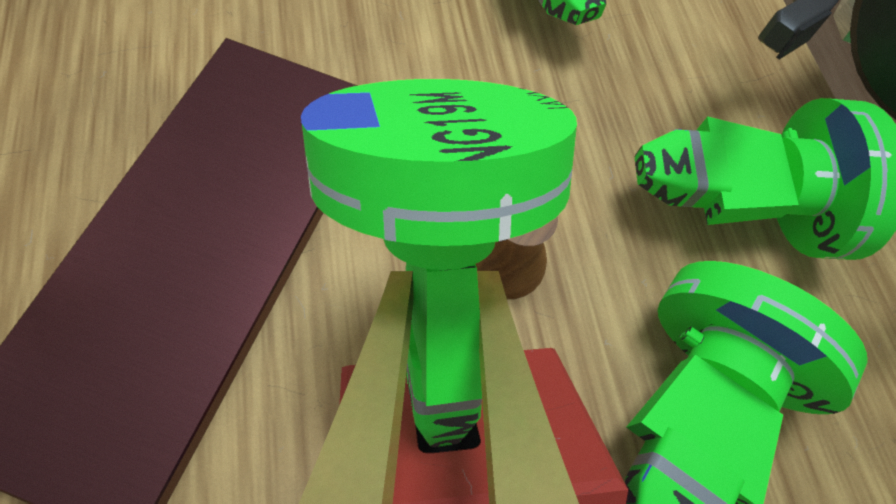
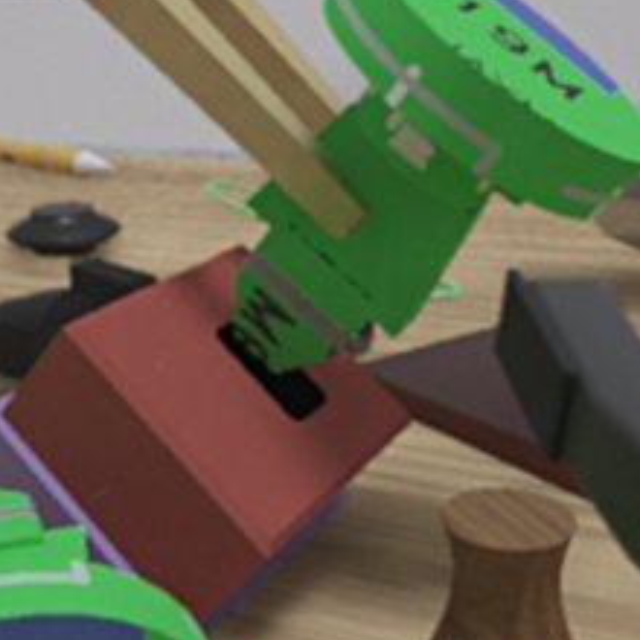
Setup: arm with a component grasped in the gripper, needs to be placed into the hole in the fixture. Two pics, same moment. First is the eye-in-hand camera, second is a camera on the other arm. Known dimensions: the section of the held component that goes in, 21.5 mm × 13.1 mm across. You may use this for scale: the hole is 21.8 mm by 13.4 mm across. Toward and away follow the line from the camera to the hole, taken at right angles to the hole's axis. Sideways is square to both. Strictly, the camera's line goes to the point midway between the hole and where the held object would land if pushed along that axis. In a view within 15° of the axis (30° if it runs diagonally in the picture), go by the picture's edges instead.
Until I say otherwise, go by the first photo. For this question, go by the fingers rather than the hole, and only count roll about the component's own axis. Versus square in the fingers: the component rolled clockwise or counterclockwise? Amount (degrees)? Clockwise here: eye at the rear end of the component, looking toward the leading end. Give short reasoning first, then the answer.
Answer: Across its leading end, its midline runs from (425, 428) to (456, 423)
Square in the fingers, that would run from (425, 426) to (456, 426)
So it's rolled about 11° counterclockwise
Answer: 11° counterclockwise

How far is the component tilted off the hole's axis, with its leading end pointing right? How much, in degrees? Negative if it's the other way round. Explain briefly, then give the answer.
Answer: Leading end at (441, 426)
50 mm back along its center line: (438, 213)
If it were straight, that would be at (437, 210)
The difference has a component of 1.3 px right
At about 5.64 px/mm, that's 1.3 / 5.64 = 0.2 mm
Its rear end leans asin(0.2 / 50) = 0° that way
Answer: 0

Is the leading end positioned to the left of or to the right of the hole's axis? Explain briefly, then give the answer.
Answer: Leading end at (441, 426), hole at (444, 415)
Gap along the axis ≈ 0.7 mm
Pushed straight in, it lands at (441, 428)
Its miss has a component of 3.5 px left
Scale that way ≈ 4.54 px/mm
Offset = 3.5 / 4.54 = 0.8 mm
Answer: Left

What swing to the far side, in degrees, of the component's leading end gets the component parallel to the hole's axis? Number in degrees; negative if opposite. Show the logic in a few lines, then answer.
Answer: Leading end at (441, 426)
50 mm back along its center line: (438, 213)
If it were straight, that would be at (437, 210)
The difference has a component of 3.8 px to the near side
At about 2.06 px/mm, that's 3.8 / 2.06 = 1.8 mm
Its rear end leans asin(1.8 / 50) = 2° that way, so its leading end points to the far side
Answer: -2

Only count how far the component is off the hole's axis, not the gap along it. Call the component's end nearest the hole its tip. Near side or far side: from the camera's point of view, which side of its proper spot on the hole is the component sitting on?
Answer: Near side

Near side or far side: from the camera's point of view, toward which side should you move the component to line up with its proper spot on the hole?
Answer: Far side

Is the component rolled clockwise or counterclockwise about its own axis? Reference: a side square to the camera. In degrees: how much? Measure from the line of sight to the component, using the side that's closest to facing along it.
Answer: 9° counterclockwise
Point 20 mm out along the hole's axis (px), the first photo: (443, 340)
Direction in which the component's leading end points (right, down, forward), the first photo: [0.00, 0.89, 0.46]
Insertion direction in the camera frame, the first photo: [0.01, 0.90, 0.43]
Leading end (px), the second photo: (261, 345)
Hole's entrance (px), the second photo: (271, 366)
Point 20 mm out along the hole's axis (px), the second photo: (339, 292)
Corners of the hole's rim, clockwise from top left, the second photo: (209, 332), (248, 310), (332, 399), (297, 426)
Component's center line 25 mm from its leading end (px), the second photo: (342, 247)
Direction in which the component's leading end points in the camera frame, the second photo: [-0.49, 0.68, 0.55]
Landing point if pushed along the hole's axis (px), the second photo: (259, 347)

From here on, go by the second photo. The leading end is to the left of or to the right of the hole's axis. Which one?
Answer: Left

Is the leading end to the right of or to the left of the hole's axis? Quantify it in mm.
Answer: 3.7 mm left

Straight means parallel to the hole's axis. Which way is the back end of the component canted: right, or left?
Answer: It's canted left.

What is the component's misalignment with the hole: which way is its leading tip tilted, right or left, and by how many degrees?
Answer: Right, 2 degrees
